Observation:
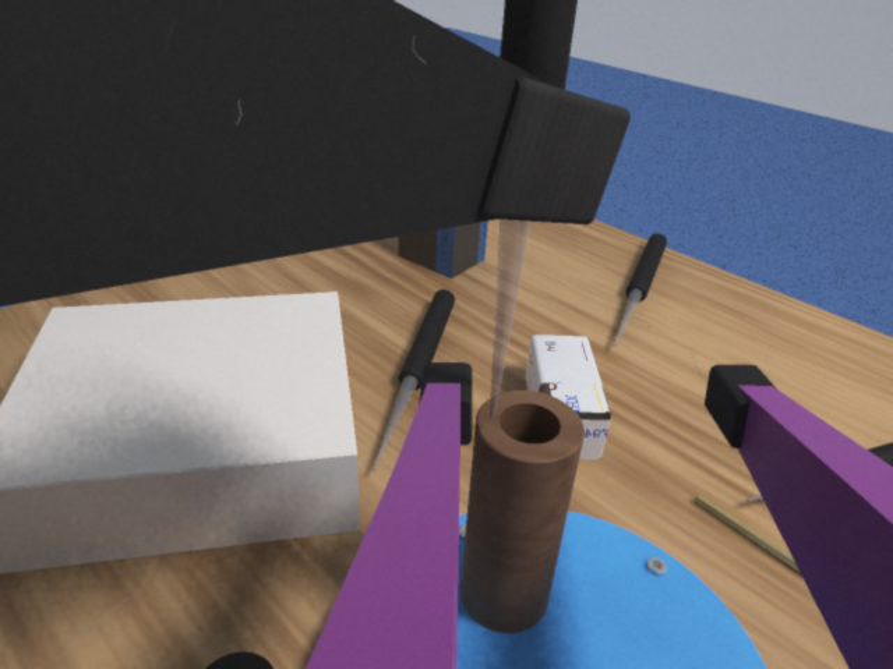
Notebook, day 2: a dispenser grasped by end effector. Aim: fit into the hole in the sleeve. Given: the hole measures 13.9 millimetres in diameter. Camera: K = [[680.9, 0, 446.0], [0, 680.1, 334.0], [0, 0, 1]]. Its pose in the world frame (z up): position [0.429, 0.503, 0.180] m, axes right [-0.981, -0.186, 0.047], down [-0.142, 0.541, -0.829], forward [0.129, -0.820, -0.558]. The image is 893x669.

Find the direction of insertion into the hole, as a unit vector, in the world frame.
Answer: [0.00, 0.00, -1.00]

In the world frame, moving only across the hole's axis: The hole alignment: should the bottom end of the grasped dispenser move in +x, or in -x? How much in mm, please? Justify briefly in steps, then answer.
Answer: Move right ≈ 8.5 mm, along [-1.00, -0.02, 0.00]
Move away from the camera ≈ 4.5 mm, along [0.02, -1.00, 0.00]
x: 8.5 × -1.0 + 4.5 × 0.02 = -8.4 mm
Answer: 8.4 mm -x

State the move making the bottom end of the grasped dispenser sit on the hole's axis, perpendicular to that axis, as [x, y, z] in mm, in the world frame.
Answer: [-8.4, -4.6, 0.0]

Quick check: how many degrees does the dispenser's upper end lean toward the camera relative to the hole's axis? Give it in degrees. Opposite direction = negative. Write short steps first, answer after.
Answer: If it were straight, the dispenser would be seen about 50° from end-on
It's seen about 50° from end-on
Its upper end leans 50 - 50 = 0°
Answer: 0

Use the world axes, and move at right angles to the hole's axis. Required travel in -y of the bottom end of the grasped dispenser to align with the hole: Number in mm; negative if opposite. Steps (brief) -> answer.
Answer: Move right ≈ 8.5 mm, along [-1.00, -0.02, 0.00]
Move away from the camera ≈ 4.5 mm, along [0.02, -1.00, 0.00]
y: 8.5 × -0.02 + 4.5 × -1.0 = -4.7 mm
Answer: 4.7

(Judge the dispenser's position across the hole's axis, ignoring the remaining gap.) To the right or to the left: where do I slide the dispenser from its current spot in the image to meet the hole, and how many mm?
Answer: To the right, 8.5 mm

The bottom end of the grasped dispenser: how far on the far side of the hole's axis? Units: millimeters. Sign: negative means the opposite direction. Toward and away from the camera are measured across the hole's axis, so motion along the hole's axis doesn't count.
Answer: -4.5

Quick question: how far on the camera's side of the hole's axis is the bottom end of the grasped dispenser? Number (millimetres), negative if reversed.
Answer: 4.5

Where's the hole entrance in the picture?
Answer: (530, 422)

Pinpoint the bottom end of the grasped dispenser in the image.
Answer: (492, 416)

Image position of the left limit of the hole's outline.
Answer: (499, 418)

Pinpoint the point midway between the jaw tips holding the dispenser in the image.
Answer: (538, 143)

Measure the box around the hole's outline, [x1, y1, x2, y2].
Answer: [499, 403, 560, 444]

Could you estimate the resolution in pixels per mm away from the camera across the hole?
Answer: 2.9

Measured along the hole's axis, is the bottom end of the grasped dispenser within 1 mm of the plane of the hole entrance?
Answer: no

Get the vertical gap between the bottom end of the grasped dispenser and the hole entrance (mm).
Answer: 4.1

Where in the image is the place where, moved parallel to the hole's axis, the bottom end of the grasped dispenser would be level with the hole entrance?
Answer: (490, 430)
